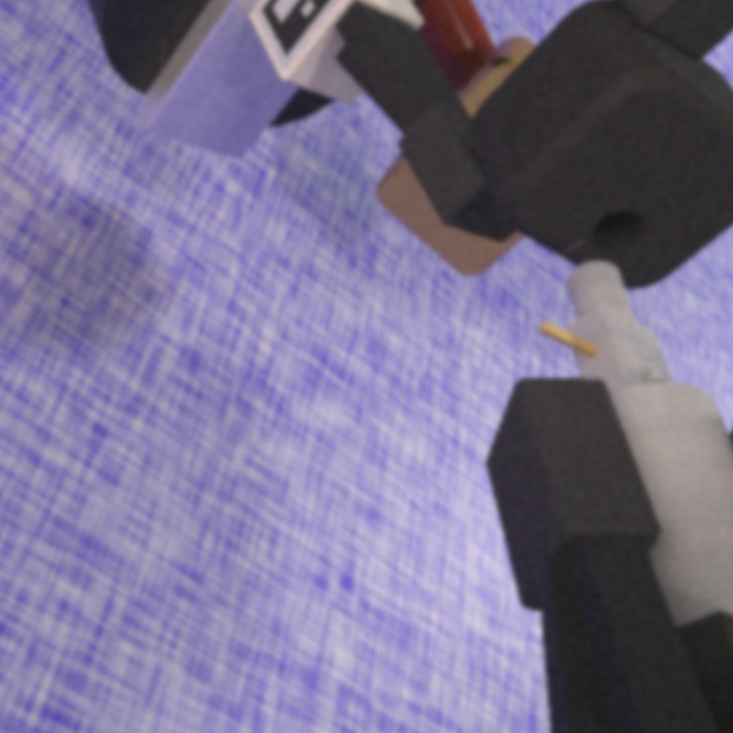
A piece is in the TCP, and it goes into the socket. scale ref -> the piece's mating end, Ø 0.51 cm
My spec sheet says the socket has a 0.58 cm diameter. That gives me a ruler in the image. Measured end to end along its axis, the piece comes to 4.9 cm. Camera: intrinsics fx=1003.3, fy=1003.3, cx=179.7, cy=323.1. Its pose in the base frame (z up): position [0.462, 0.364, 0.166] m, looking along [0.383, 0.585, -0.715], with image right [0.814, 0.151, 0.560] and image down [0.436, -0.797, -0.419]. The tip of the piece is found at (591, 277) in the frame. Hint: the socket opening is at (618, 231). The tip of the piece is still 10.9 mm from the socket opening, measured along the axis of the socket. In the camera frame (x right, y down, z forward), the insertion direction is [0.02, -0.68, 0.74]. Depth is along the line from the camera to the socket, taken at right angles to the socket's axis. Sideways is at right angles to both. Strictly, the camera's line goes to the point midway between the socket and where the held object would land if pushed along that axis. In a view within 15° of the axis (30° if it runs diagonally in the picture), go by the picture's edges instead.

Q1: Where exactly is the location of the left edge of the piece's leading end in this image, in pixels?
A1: (566, 286)
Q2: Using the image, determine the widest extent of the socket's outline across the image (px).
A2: 56 px
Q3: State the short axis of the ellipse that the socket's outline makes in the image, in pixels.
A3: 38 px
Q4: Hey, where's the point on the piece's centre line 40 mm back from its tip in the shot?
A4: (726, 666)
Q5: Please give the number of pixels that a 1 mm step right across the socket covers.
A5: 9.8
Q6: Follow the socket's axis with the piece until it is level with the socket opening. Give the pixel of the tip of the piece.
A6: (563, 213)
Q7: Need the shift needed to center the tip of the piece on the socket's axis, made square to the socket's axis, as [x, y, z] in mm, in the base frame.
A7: [6.8, 0.5, 2.0]
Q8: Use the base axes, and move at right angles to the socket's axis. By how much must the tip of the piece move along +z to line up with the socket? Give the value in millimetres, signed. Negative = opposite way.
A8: 2.0
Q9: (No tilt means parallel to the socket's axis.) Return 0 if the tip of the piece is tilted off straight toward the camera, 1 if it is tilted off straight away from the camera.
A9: 0
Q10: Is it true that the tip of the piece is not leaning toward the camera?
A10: No
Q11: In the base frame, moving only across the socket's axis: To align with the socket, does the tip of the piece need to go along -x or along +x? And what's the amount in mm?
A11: +x, 6.8 mm
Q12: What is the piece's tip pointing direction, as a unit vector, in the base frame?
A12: [-0.09, 0.99, -0.13]
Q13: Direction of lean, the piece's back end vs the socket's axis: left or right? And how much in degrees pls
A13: left, 4°
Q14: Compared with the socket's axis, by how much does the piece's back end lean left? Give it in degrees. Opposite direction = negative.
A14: 4
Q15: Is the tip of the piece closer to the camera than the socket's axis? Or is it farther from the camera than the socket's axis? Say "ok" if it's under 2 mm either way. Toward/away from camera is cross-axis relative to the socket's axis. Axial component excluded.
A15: closer
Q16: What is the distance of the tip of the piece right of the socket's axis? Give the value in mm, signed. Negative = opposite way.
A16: -4.4
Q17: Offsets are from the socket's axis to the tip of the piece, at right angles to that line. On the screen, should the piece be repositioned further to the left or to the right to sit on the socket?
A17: It should be repositioned further to the right.
